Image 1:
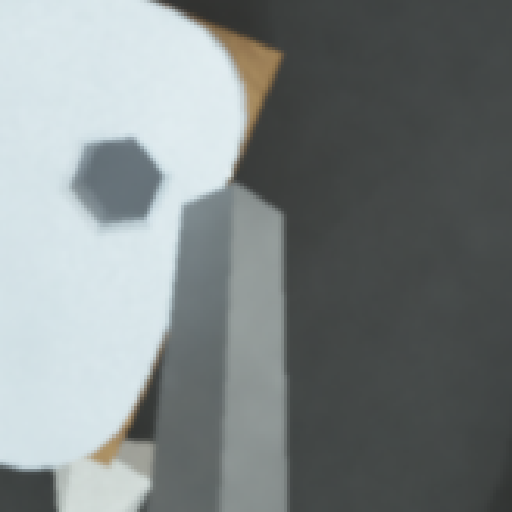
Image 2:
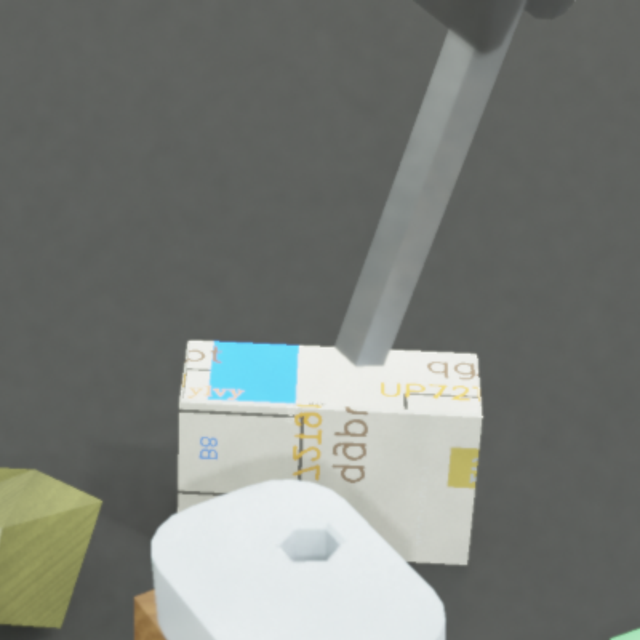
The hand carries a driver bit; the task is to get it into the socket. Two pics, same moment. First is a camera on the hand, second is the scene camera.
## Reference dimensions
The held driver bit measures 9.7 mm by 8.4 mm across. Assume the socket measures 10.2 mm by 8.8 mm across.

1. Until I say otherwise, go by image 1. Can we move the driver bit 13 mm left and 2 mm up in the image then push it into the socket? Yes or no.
No. Swing the driver bit's rear end 20 deg up in the image, pivoting on its tip. Twist it 16 deg clockwise, as seen from its rear end. Then make that move, and guide it straight in.
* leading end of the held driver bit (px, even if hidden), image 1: (229, 231)
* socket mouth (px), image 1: (115, 181)
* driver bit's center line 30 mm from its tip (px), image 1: (219, 424)
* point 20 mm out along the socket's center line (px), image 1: (91, 198)
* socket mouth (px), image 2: (309, 541)
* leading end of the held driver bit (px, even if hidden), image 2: (361, 349)
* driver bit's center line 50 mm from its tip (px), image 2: (452, 109)
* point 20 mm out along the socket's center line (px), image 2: (304, 442)
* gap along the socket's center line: 31 mm
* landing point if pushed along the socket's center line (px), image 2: (366, 506)
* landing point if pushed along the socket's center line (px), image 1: (241, 198)
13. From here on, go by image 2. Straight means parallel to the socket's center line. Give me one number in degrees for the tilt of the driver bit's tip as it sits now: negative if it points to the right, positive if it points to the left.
+16°
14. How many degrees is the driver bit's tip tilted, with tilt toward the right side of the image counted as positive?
-16°
